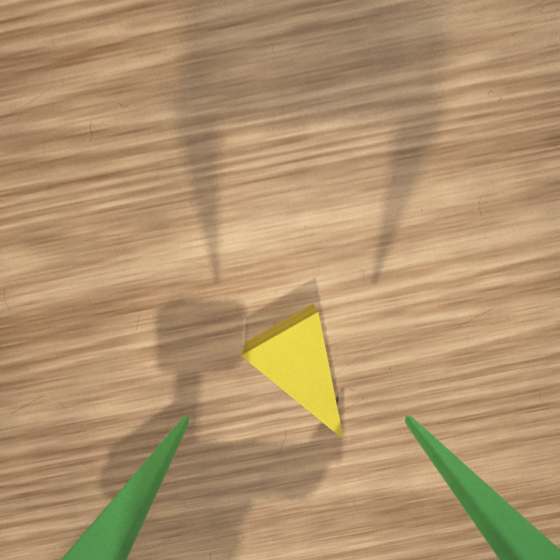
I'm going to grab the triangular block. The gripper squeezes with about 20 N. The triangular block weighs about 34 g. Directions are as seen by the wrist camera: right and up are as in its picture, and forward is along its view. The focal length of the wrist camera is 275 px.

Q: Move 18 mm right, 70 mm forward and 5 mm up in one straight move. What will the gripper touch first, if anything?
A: The table

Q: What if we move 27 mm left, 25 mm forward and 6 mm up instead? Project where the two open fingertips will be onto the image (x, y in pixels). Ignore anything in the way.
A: (152, 382) and (330, 382)

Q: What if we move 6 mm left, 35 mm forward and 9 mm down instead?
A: (198, 403) and (365, 402)

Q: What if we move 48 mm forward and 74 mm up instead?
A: (215, 253) and (368, 254)

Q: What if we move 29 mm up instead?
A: (188, 349) and (405, 349)
